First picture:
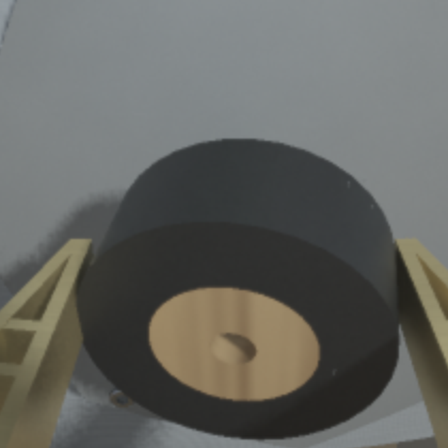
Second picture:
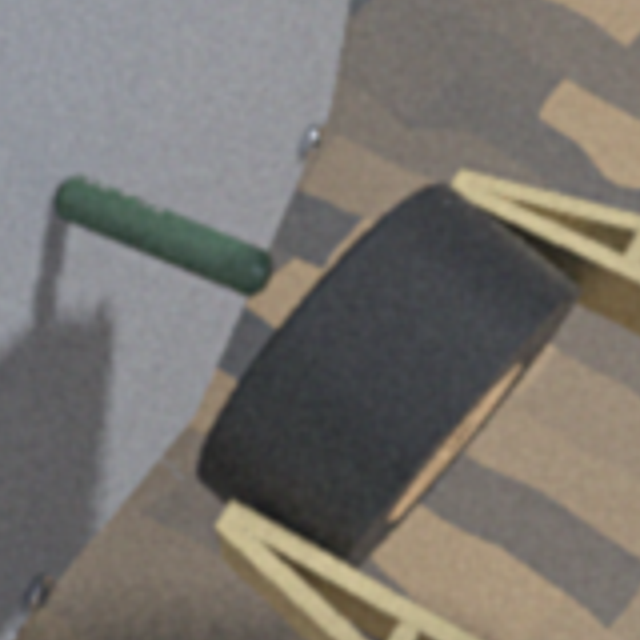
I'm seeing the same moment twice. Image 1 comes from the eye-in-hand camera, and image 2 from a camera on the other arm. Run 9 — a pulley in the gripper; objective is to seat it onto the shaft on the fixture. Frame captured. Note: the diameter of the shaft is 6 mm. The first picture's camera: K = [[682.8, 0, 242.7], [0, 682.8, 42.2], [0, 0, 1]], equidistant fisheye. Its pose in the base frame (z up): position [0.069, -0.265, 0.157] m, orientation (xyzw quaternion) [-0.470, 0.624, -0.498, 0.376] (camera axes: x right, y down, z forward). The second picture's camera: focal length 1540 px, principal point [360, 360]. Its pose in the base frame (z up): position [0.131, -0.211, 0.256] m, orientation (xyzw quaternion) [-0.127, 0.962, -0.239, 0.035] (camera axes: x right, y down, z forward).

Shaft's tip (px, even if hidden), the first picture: [263, 219]
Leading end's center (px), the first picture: [252, 256]
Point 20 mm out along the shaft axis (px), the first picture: [280, 283]
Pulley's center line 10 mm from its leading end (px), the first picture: [243, 299]
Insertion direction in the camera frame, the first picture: [-0.09, -0.22, 0.97]
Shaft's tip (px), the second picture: [266, 277]
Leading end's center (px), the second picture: [322, 331]
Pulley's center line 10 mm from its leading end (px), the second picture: [388, 387]
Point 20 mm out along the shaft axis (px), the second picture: [424, 343]
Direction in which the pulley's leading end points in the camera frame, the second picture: [-0.76, -0.63, 0.15]
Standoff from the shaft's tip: 8 mm
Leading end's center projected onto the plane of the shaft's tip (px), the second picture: [257, 304]
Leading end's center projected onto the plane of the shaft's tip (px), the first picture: [247, 231]
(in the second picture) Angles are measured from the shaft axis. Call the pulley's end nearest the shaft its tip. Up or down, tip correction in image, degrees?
Down 17°
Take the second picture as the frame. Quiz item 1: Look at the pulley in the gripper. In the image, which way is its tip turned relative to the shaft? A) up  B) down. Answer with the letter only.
A
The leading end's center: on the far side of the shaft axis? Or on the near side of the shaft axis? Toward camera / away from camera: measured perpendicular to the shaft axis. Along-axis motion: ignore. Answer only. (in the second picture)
Far side
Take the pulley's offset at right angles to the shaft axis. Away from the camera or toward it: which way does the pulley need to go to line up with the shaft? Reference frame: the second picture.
toward
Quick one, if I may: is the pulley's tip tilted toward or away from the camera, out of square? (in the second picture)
Toward
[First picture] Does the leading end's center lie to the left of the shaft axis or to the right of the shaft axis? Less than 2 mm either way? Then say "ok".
Left
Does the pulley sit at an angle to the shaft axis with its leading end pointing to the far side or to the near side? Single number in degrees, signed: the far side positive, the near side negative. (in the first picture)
-7
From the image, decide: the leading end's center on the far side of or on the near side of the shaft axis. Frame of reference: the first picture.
Far side
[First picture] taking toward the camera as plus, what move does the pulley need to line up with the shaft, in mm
+1 mm
